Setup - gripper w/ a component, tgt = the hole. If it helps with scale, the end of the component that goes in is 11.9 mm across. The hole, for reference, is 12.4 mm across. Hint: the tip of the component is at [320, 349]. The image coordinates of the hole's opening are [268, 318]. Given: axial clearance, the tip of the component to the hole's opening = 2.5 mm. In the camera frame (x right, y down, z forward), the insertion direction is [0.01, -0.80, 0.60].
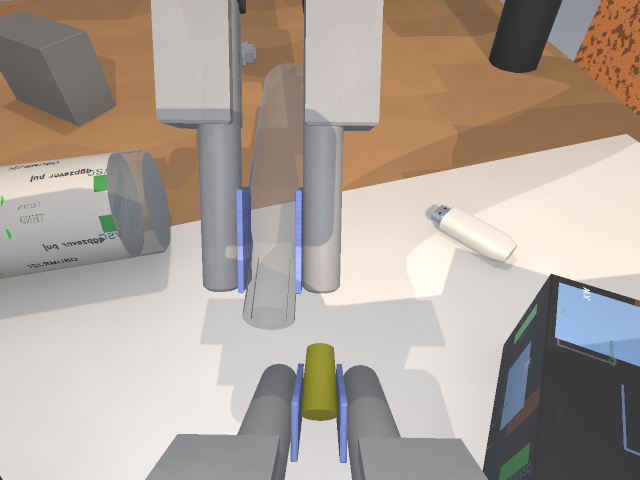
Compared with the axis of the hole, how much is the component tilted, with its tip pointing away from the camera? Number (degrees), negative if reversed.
+3
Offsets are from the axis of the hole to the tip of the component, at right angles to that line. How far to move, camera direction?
18.8 mm toward the camera.
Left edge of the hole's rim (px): [250, 318]
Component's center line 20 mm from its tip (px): [319, 402]
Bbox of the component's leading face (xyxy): [307, 343, 333, 354]
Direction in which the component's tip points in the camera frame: [0.02, -0.77, 0.64]
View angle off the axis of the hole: 64 deg
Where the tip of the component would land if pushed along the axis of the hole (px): [320, 342]
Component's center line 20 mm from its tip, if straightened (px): [319, 403]
